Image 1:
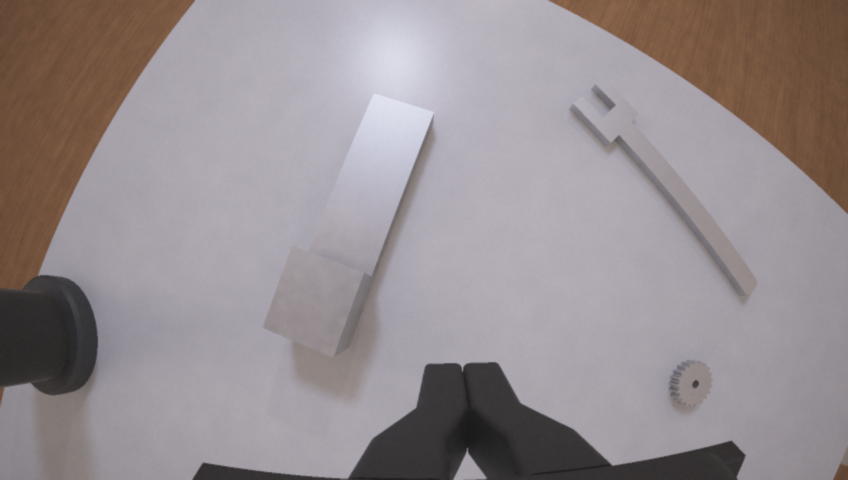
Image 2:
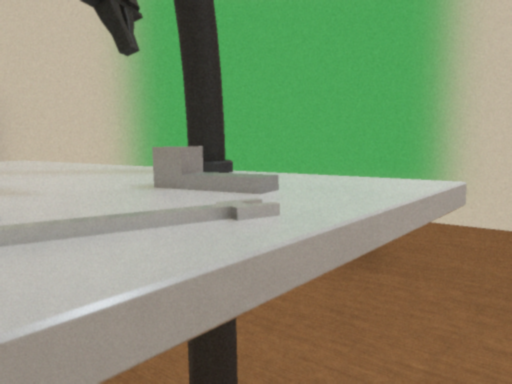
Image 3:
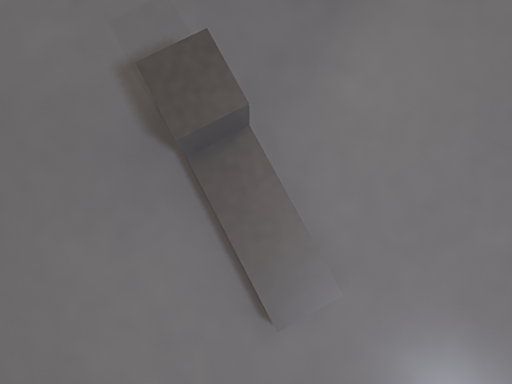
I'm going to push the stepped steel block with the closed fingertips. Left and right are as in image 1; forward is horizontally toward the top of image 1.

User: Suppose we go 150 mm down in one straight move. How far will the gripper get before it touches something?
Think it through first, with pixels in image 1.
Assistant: Path of the gripper's tip: (461, 389) to (439, 339)
Height above the table: 146 mm to -4 mm
After 144 mm, a finger hits the table at (453, 352).
Answer: About 144 mm
